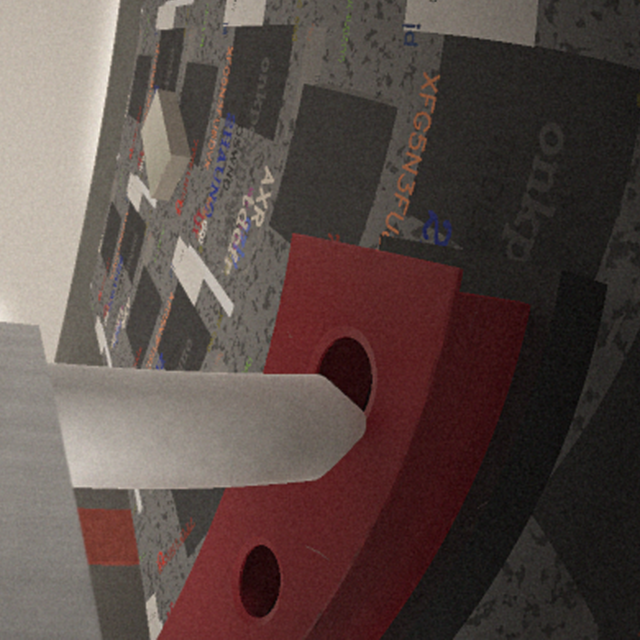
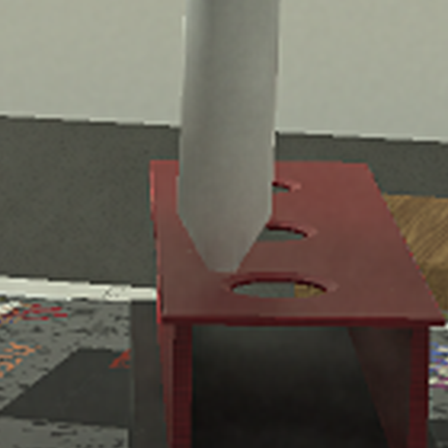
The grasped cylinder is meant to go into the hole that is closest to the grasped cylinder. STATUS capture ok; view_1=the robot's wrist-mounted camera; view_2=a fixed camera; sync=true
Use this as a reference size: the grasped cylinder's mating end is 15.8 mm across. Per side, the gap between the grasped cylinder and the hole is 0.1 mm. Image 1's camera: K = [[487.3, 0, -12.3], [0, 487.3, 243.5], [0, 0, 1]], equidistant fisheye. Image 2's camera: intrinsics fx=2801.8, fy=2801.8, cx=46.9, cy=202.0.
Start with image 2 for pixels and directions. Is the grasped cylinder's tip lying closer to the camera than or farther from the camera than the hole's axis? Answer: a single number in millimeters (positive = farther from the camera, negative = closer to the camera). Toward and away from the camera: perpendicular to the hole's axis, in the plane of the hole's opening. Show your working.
Image 2: tip at (221, 268), hole at (278, 284)
Image 1: tip at (356, 424), hole at (338, 383)
Let g be the gap along the axis, d the offset away from image 2's camera, and s the offset to the right in image 2
s ≈ -9.6 mm
In image 2 it looks 2.4 mm out along the axis: 0.98 g + 0.22 d = 2.4
In image 1 it looks 6.4 mm across the axis (down is positive): 0.92 d - 0.4 s = 6.4
Solving: g = 1.8 mm, d = 2.8 mm
So: 2.8
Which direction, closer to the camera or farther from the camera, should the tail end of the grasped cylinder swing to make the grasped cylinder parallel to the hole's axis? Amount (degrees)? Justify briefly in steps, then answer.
If it were straight, the grasped cylinder would be seen about 77° from end-on
It's seen about 79° from end-on
Its tail end leans 79 - 77 = 2° farther from the camera, so its tip points closer to the camera
So: 2° closer
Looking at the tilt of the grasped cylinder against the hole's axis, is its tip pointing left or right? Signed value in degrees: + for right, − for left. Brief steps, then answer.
Tip at (221, 268)
30 mm back along its center line: (229, 92)
If it were straight, that would be at (225, 92)
The difference has a component of 4.2 px right
At about 6.02 px/mm, that's 4.2 / 6.02 = 0.7 mm
Its tail end leans asin(0.7 / 30) = 1° that way, so its tip points left
So: -1
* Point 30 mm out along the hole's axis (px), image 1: (186, 378)
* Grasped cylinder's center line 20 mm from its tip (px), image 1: (252, 429)
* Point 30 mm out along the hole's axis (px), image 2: (282, 107)
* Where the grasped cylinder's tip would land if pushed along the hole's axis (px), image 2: (221, 279)
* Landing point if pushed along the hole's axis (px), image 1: (363, 423)
